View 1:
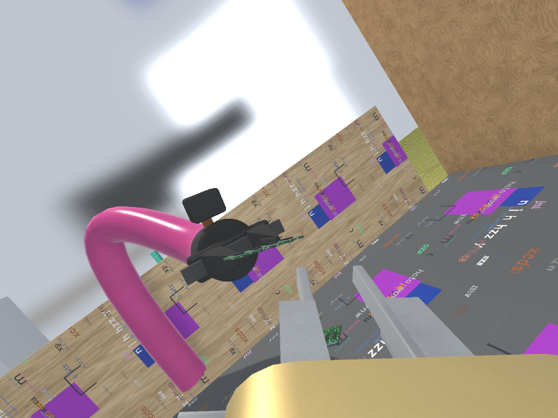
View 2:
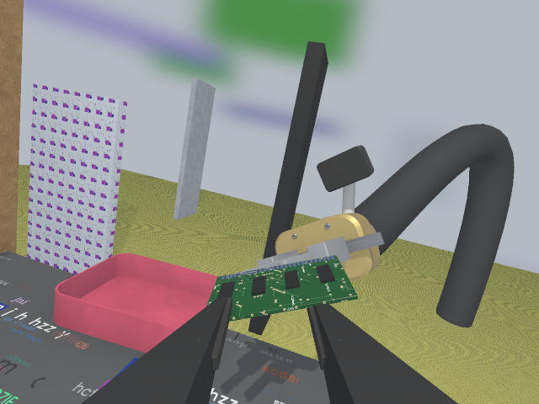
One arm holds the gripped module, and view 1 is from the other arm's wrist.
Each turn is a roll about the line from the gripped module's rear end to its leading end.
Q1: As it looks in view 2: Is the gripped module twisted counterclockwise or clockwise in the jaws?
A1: counterclockwise

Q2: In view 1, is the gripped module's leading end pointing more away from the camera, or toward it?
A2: toward

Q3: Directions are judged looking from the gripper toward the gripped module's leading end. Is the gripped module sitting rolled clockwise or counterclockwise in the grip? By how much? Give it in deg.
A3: counterclockwise, 11°

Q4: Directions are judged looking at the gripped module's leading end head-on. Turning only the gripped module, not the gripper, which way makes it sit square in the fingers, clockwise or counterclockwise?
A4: counterclockwise

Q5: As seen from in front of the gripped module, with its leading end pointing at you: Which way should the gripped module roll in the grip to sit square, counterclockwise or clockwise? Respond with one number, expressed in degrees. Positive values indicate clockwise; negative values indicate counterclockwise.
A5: -11
